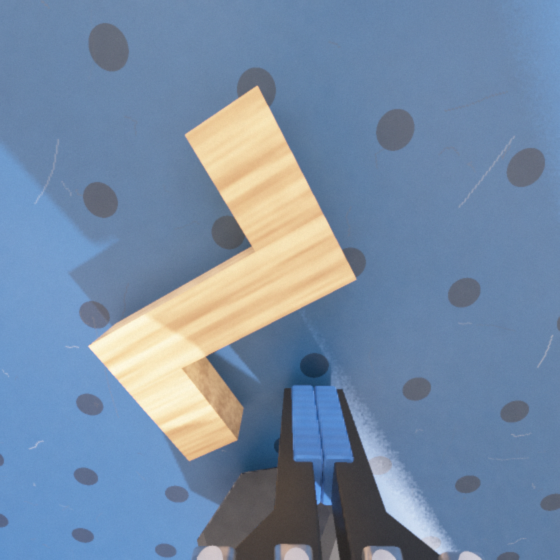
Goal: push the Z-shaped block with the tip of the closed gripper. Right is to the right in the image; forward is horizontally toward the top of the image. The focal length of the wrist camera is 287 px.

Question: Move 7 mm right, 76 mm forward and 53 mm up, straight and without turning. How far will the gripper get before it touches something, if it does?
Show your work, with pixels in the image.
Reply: Path of the gripper's tip: (312, 405) to (489, 130)
Height above the table: 4 mm to 58 mm
Nothing is in the way.
Answer: All the way
